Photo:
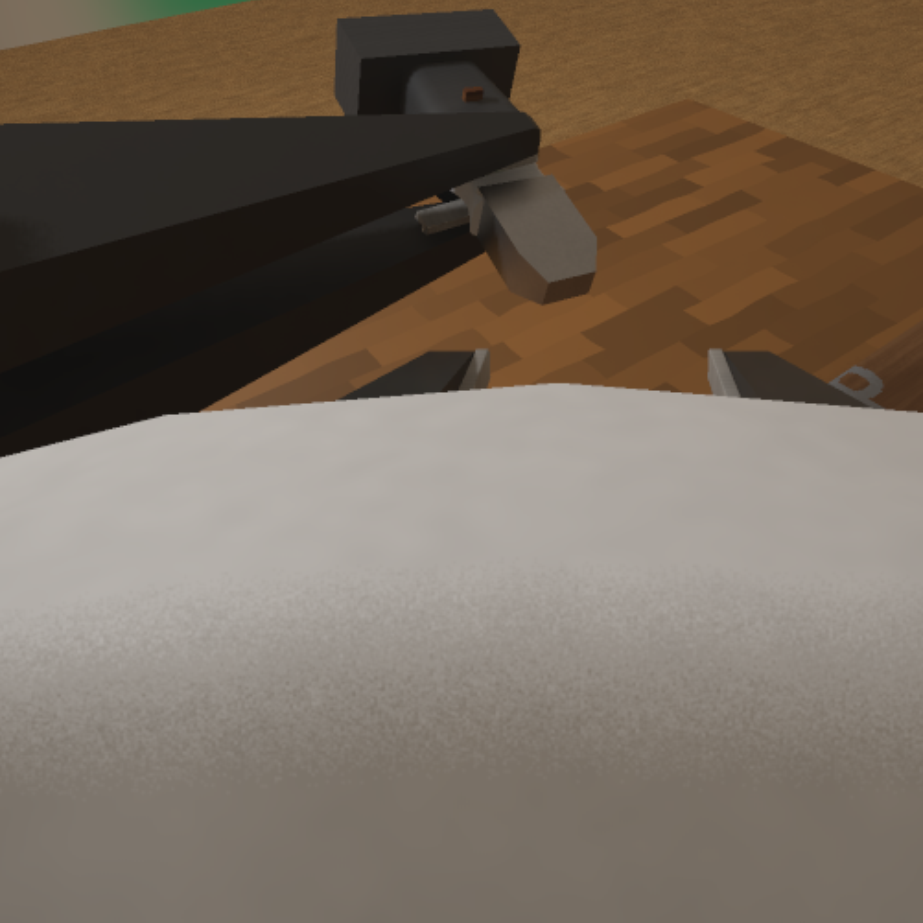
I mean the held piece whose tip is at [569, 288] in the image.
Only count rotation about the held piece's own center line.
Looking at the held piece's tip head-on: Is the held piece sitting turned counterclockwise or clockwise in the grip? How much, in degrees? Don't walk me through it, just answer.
8 deg clockwise
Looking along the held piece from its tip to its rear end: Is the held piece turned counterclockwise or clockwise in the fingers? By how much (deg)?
8 deg clockwise
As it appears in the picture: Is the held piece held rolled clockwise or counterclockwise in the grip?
clockwise
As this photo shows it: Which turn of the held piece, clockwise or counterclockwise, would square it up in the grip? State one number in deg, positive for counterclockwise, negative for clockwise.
8
